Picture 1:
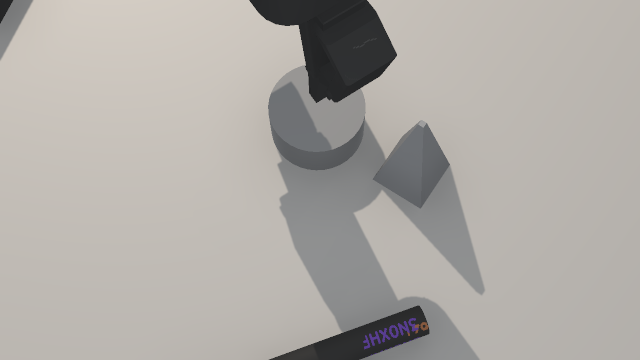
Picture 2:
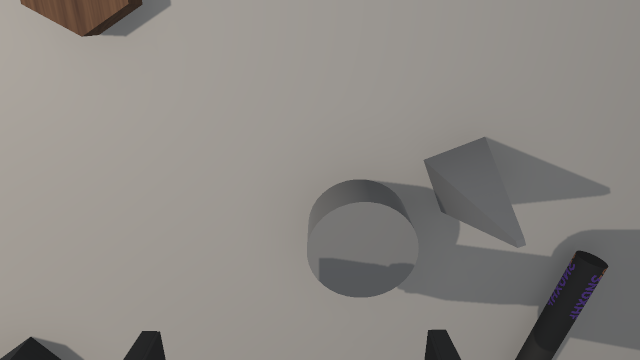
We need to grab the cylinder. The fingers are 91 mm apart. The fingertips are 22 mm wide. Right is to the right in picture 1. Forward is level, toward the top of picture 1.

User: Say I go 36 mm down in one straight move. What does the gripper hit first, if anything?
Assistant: Nothing
